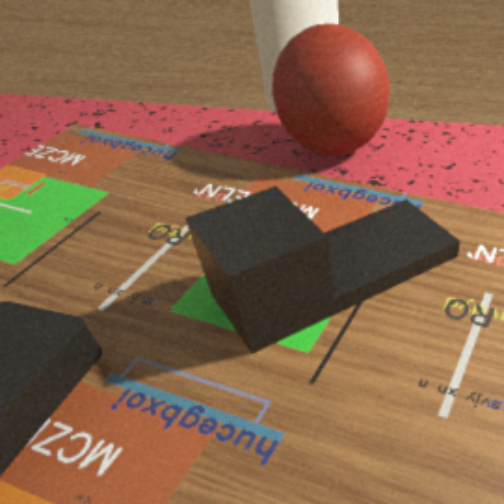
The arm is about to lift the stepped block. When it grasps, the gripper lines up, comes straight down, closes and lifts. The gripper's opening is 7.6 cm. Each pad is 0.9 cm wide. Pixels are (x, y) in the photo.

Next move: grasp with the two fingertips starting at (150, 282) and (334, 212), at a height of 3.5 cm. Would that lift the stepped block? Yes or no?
Yes
